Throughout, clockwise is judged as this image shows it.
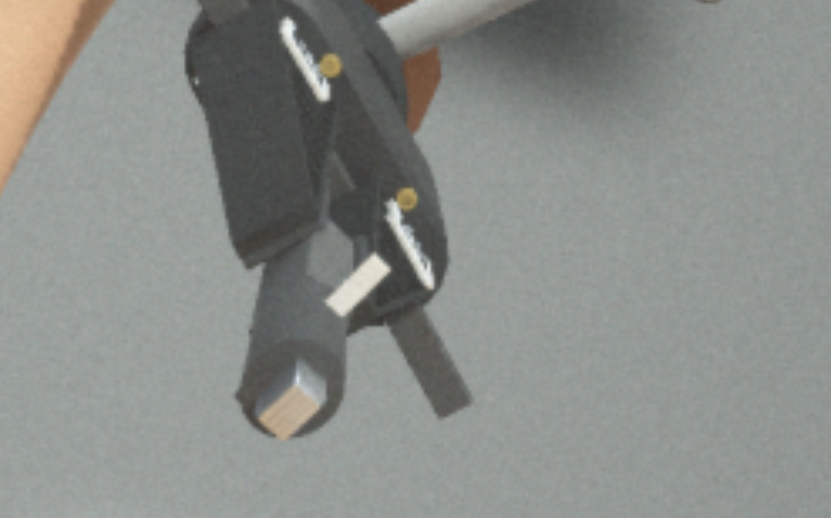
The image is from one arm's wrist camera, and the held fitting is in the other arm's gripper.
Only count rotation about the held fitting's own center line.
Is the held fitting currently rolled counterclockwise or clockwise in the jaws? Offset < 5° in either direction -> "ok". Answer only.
Counterclockwise
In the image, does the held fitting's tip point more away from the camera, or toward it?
Toward
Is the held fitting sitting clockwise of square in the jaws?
No
